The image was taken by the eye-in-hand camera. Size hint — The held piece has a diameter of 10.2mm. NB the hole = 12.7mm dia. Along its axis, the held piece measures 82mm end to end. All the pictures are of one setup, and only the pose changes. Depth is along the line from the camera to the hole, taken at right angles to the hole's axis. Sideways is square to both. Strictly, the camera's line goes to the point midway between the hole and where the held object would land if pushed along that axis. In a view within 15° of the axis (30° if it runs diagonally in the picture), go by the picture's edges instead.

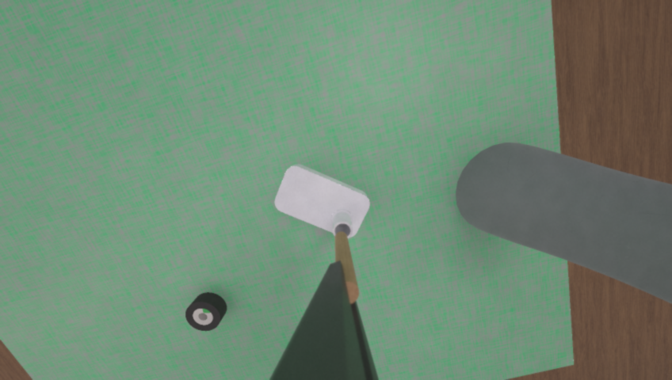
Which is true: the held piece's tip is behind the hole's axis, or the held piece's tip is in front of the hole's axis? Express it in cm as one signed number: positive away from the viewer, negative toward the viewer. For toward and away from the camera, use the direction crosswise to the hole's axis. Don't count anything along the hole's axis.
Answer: 0.50
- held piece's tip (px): (341, 237)
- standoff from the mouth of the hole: 0.19 cm

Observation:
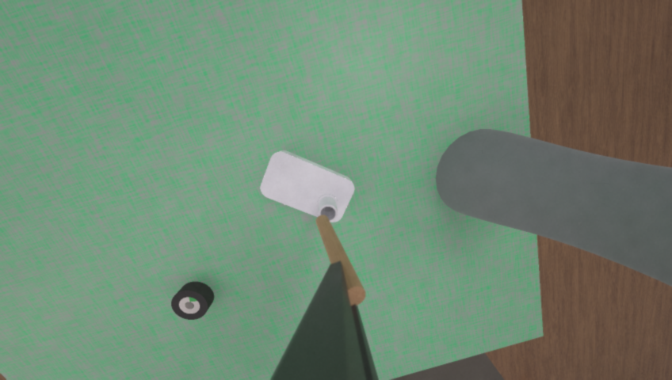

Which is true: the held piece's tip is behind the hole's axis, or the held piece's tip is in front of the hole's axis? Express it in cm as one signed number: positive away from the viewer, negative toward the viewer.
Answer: 0.18
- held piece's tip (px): (322, 220)
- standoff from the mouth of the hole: 1.06 cm

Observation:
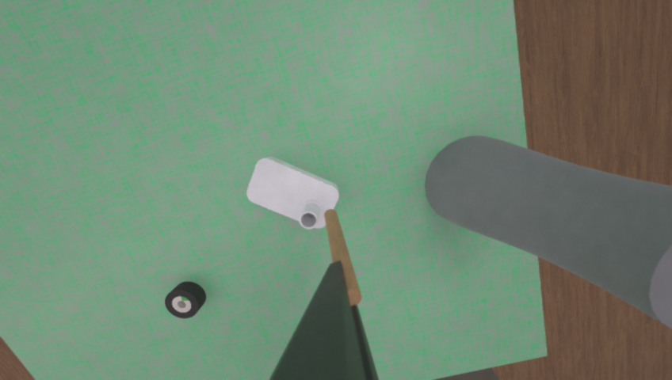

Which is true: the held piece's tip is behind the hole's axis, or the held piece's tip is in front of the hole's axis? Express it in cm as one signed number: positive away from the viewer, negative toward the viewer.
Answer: -1.27
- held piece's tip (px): (330, 214)
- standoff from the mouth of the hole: 0.98 cm

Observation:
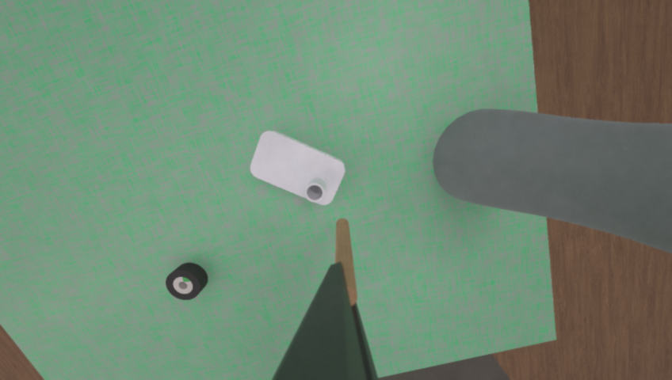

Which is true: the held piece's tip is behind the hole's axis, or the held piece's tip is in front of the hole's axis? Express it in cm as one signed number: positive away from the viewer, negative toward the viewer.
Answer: 2.00
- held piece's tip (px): (342, 224)

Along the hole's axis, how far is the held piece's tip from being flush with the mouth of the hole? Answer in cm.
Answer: Unclear at this size: roughly 0.00 to 1.30 cm. A closer look would help.

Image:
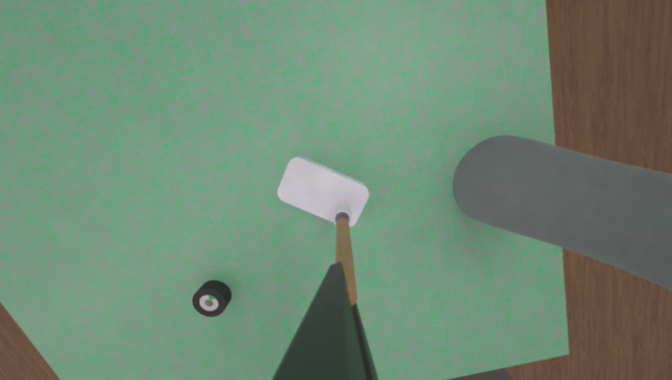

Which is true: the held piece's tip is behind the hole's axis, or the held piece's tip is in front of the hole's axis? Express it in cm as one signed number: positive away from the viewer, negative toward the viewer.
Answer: 0.00
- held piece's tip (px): (342, 224)
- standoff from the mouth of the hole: 1.11 cm

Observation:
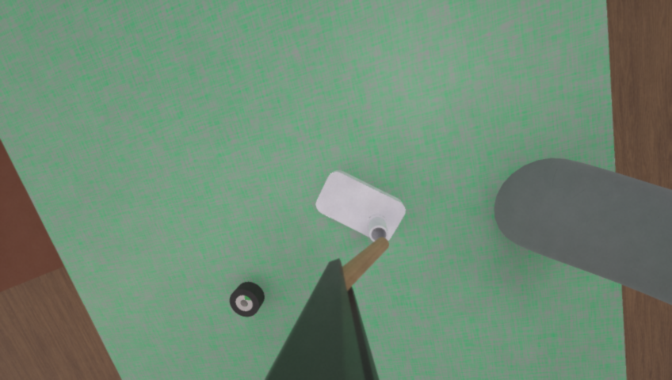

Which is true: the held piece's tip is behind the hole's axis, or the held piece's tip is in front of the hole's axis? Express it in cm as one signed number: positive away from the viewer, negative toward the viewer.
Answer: -0.08
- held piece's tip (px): (382, 243)
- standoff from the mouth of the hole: 2.01 cm

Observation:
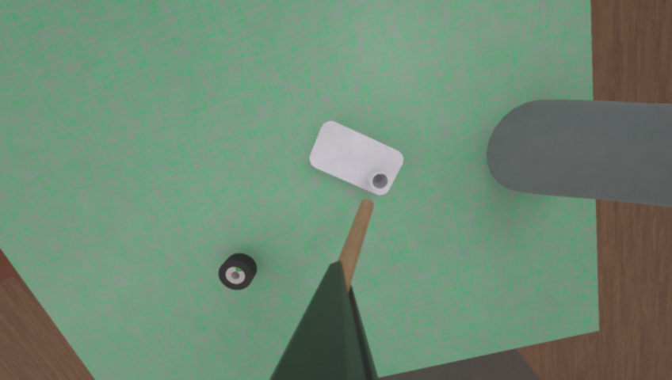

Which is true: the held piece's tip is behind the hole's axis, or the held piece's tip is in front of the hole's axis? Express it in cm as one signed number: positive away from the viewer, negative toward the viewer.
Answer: 0.49
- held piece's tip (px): (367, 204)

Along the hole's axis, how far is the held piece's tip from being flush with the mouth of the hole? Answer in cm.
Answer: Unclear at this size: roughly 0.50 to 2.50 cm. A closer look would help.
